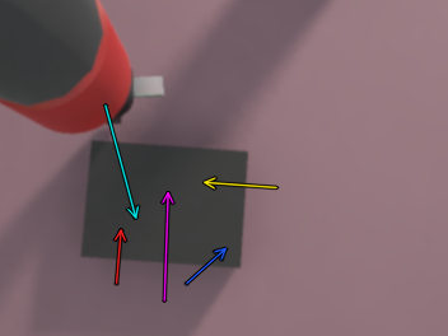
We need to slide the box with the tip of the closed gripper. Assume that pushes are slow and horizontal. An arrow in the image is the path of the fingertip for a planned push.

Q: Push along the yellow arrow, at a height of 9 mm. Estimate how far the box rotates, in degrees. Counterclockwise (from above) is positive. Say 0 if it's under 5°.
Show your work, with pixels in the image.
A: The push goes from (276, 187) to (204, 182).
In the image, it goes mostly left.
The center of mass is at (167, 204).
The push's line passes above the center of mass.
Pushing left, above the center of mass, turns it counterclockwise.
Answer: 12
